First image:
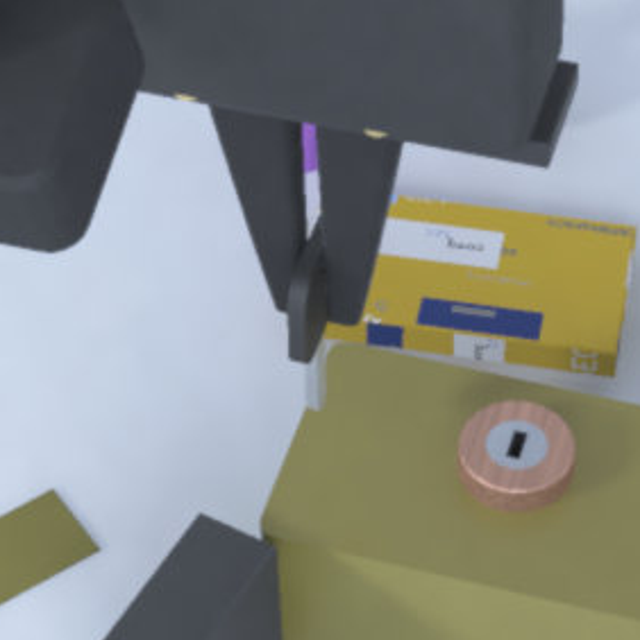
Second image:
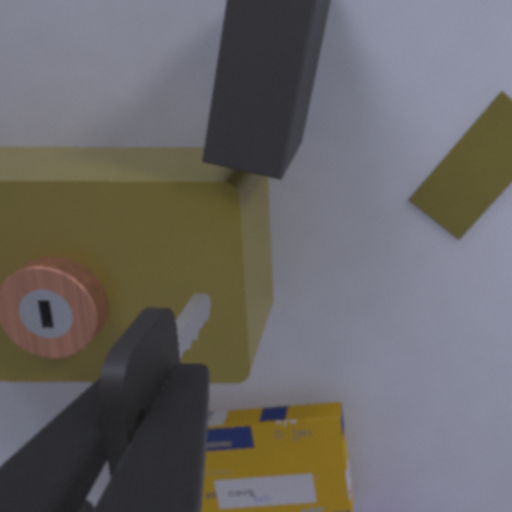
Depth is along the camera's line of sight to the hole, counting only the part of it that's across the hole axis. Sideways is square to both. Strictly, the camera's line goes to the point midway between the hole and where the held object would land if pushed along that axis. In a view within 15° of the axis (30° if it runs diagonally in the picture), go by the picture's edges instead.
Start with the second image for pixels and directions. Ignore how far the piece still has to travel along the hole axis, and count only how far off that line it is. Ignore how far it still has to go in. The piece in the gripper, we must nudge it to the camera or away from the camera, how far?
Away from the camera, 32.1 mm.
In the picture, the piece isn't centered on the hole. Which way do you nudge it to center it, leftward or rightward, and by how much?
Leftward, 25.0 mm
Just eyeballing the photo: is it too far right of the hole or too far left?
It's too far right.
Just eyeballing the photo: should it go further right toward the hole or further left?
It should go further left.
